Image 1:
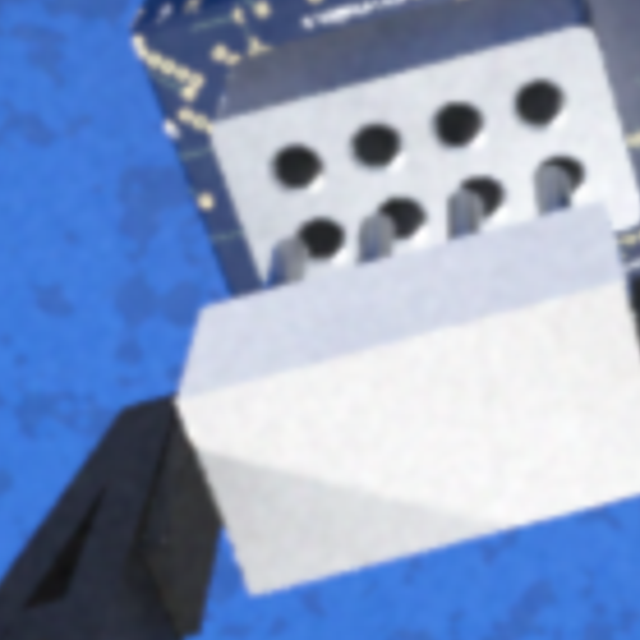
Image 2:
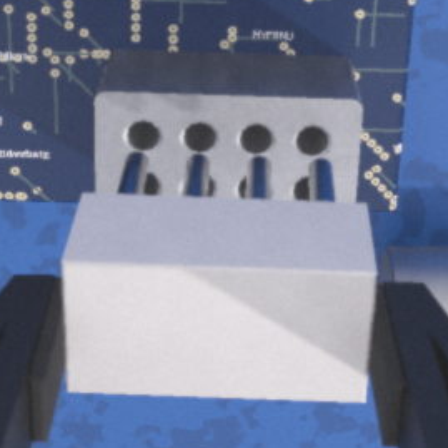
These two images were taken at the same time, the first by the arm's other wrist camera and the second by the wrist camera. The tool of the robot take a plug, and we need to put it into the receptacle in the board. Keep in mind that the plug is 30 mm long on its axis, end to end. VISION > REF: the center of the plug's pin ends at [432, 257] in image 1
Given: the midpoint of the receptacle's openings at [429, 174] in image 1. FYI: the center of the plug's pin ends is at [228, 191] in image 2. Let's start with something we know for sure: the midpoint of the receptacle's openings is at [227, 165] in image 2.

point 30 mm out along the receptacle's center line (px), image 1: [425, 342]
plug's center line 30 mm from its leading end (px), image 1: [432, 443]
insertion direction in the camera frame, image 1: [-0.02, -0.33, 0.94]
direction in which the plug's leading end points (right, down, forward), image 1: [-0.03, -0.29, 0.96]
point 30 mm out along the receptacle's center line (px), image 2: [223, 281]
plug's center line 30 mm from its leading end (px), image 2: [217, 334]
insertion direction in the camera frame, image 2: [-0.01, -0.35, 0.94]
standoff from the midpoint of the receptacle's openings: 12 mm
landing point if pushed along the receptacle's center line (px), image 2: [229, 151]
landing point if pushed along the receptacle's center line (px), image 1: [433, 195]
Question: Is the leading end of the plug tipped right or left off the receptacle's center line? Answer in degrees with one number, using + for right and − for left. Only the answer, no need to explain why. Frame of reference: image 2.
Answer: 1
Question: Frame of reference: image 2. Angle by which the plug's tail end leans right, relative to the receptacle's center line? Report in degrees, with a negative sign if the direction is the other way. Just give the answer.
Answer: -1
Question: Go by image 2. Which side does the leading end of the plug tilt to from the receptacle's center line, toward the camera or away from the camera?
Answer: toward
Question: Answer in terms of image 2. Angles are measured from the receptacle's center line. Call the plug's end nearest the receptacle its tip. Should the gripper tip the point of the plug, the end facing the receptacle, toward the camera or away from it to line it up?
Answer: Away from it
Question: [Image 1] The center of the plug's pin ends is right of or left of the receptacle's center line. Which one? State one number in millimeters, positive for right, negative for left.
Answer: 0
